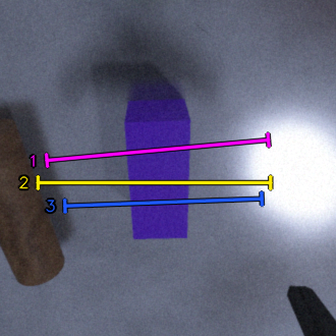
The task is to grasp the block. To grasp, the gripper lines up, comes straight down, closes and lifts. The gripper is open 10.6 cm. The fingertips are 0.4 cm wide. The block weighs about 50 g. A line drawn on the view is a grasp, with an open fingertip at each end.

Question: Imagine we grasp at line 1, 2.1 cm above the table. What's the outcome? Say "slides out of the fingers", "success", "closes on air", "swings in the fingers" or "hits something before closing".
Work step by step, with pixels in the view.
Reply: Open fingertips: (46, 160) and (268, 140)
Way in: clear.
The fingers overlap it by 0.9 cm from their tips.
Width at the pads: 2.8 cm
Once gripped, the pads press on it head-on.
Weight: about 50 g
Center of mass: (158, 170), 1.5 cm horizontally from the middle of where it's gripped
The pads can hold that.
Answer: success
